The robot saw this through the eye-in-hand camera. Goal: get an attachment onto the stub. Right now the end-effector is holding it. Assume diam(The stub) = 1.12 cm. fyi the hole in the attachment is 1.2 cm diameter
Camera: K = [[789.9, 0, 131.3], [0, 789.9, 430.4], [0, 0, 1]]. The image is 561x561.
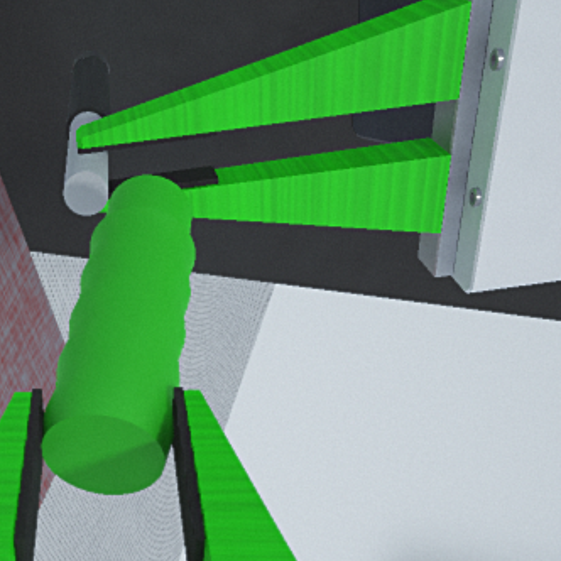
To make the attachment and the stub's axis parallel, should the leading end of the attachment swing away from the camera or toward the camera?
away
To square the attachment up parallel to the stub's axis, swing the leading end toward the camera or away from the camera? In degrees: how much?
away, 11°
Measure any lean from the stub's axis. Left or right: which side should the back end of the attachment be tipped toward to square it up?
Right
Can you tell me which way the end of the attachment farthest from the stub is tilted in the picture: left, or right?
Left
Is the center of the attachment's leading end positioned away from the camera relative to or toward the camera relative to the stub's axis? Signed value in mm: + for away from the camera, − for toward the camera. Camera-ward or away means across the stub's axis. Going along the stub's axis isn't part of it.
-5
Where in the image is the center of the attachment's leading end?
(150, 212)
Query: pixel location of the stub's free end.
(86, 193)
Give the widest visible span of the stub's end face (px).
45 px
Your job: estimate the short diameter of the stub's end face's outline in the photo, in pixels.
43 px
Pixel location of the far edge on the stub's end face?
(87, 215)
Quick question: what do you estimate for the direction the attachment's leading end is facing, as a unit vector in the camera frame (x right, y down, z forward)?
[0.12, -0.74, 0.66]
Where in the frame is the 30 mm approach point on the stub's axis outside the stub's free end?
(84, 244)
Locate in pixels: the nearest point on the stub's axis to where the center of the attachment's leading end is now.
(84, 234)
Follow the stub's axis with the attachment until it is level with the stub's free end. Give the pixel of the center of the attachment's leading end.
(145, 173)
